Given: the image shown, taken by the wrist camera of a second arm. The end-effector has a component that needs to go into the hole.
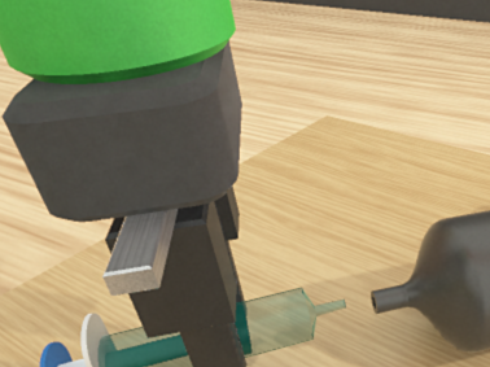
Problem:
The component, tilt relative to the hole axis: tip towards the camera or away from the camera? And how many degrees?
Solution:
towards, 2°
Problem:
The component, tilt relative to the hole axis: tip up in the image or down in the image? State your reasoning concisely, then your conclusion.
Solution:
Tip at (344, 303)
50 mm back along its center line: (210, 338)
If it were straight, that would be at (208, 332)
The difference has a component of 5.6 px down in the image
At about 2.85 px/mm, that's 5.6 / 2.85 = 2.0 mm
Its back end leans asin(2.0 / 50) = 2° that way, so its tip points up in the image
Answer: up
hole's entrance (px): (374, 302)
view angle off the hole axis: 78°
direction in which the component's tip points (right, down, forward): [0.95, -0.21, 0.22]
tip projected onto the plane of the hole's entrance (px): (371, 297)
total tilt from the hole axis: 3°
